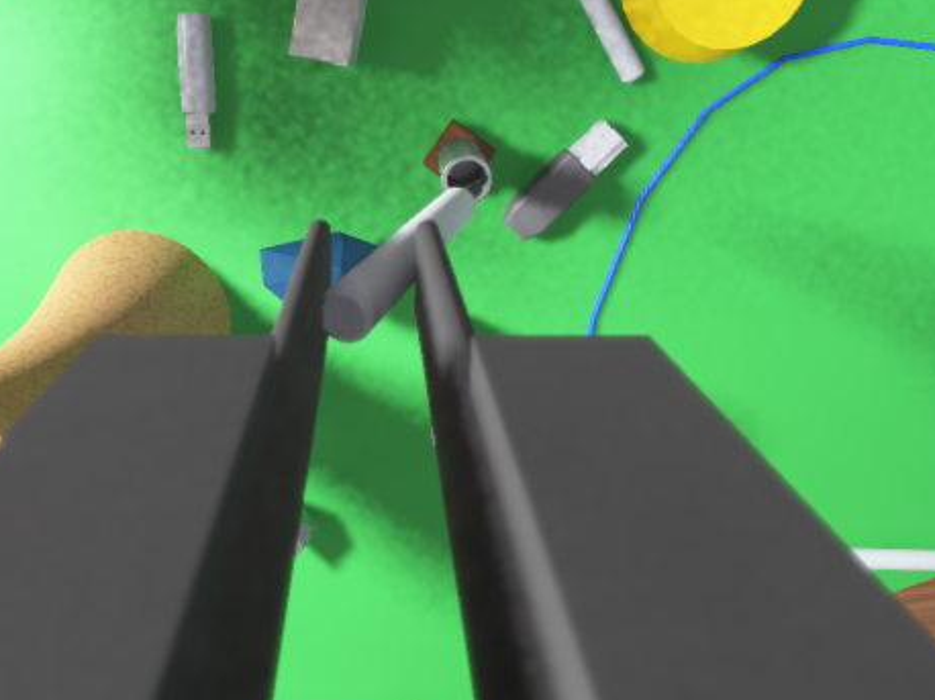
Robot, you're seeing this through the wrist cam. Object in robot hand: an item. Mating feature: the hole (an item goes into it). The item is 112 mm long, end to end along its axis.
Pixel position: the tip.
(486, 177)
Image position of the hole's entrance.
(467, 180)
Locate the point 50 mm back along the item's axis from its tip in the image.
(445, 217)
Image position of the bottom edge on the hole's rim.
(466, 200)
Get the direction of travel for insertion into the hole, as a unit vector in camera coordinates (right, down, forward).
[0.06, -0.29, 0.96]
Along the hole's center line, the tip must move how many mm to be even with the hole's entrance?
Can't tell exactly from nearly end-on: probably 14 to 37 mm. A side view would help.
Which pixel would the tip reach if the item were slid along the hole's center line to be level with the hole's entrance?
(480, 164)
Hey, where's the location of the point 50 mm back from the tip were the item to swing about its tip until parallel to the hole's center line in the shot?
(507, 219)
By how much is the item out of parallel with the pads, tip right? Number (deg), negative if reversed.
17.4
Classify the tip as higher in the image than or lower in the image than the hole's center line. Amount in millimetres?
higher, 4.5 mm
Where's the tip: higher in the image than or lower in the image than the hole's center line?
higher
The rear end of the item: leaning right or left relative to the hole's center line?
left
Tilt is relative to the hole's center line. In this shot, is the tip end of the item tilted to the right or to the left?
It's tilted to the right.
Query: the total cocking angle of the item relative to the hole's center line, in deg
14.1°
